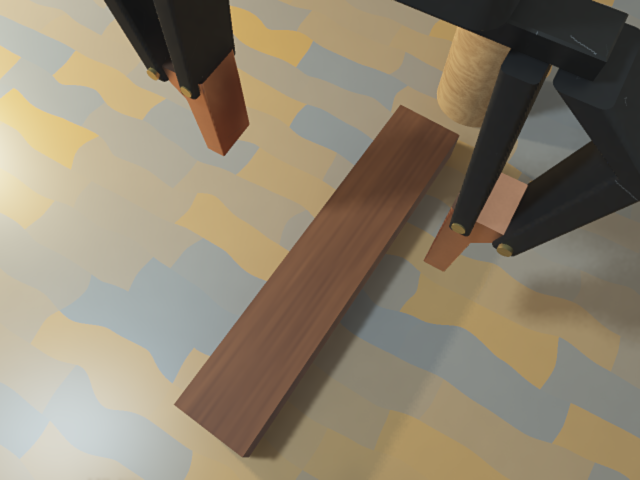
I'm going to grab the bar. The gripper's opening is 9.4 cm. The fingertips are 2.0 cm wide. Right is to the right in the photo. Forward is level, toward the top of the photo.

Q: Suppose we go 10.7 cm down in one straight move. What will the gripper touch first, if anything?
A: The table
